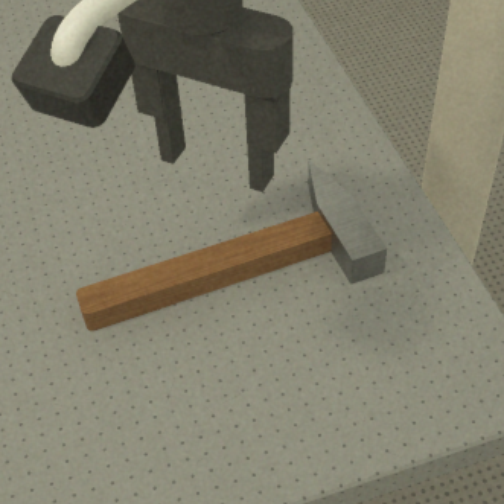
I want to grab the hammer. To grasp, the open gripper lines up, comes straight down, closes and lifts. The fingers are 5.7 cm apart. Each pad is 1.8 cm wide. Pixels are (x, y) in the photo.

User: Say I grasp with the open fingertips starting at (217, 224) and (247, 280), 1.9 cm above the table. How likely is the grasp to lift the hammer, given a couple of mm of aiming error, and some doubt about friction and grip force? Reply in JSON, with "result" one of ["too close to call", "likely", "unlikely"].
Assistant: {"result": "too close to call"}
